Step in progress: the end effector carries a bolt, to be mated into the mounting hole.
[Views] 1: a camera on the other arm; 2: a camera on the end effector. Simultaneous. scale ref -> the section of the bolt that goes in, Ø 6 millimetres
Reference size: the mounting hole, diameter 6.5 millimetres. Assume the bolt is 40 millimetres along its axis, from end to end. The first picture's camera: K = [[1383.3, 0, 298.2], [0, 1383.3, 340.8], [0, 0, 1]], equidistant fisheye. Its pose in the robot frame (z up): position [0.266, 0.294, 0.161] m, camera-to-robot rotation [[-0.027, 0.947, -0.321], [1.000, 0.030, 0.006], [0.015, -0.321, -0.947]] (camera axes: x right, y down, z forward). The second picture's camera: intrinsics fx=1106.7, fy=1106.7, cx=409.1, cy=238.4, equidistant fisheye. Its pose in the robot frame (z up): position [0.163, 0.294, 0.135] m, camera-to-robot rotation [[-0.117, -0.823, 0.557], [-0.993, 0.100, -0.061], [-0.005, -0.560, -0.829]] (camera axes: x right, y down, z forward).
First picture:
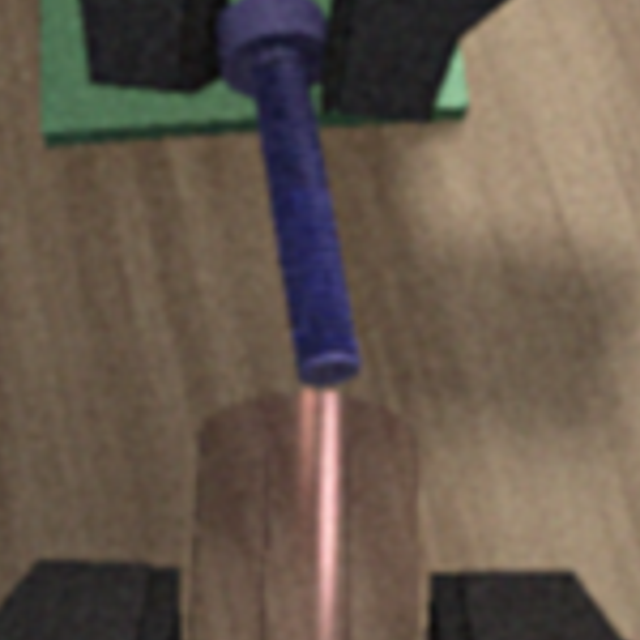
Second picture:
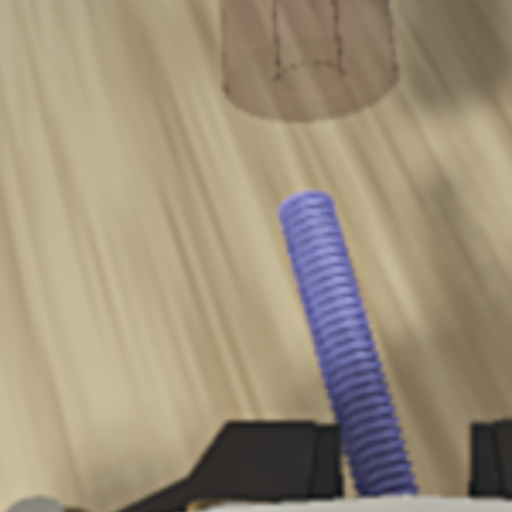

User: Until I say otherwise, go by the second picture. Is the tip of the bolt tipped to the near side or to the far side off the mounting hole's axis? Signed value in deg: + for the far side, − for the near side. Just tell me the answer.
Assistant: +6.6
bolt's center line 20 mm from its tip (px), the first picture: (297, 183)
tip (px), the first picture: (329, 374)
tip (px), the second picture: (304, 205)
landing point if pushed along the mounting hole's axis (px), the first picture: (328, 481)
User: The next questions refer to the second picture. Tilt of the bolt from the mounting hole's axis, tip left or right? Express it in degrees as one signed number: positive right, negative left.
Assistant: -9.4
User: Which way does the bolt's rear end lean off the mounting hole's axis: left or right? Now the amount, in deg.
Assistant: 9.4 degrees right
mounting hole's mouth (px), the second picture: (310, 82)
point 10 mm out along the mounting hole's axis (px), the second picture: (319, 173)
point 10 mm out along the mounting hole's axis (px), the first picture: (310, 340)
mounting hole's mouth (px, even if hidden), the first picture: (308, 446)
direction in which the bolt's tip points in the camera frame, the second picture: [-0.28, -0.86, 0.43]
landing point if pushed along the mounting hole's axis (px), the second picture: (296, 113)
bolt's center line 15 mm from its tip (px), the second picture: (342, 338)
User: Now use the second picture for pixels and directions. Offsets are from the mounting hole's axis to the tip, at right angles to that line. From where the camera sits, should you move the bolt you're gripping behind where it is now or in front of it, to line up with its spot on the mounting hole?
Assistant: In front
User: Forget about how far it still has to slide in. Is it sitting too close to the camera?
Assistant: No
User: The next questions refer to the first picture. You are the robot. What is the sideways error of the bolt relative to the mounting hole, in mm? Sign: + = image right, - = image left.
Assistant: +2 mm
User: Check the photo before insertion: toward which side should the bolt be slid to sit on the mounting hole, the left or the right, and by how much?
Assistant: The left, 2 mm
